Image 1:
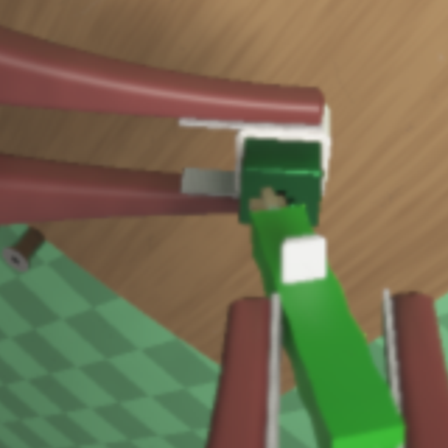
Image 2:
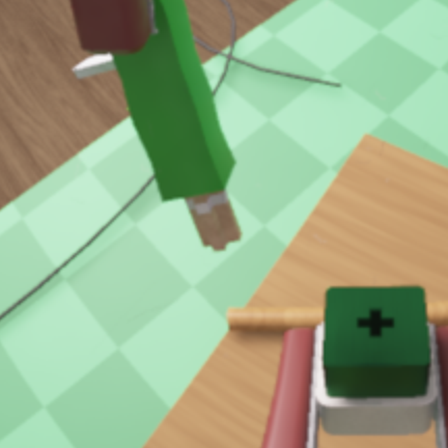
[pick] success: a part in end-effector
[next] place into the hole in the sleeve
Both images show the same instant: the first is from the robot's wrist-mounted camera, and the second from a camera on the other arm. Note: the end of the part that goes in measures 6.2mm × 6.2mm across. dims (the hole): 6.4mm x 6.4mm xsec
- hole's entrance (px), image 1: [280, 200]
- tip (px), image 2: [223, 241]
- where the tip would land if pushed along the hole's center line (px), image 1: [270, 123]
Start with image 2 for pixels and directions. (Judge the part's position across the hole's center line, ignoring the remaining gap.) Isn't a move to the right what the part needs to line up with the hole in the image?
Yes
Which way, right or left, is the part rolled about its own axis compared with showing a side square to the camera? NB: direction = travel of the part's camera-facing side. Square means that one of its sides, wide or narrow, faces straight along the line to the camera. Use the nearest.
left
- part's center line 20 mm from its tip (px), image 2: [178, 122]
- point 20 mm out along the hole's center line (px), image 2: [375, 244]
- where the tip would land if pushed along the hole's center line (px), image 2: [244, 333]
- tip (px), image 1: [266, 201]
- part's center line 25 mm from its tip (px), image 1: [296, 277]
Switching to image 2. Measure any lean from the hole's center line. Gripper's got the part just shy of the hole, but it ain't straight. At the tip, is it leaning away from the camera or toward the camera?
Toward
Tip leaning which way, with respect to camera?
Toward the camera.
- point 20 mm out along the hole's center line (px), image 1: [277, 266]
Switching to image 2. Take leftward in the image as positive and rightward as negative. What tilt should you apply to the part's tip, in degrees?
11°
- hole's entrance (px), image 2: [375, 322]
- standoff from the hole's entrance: 23.4 mm
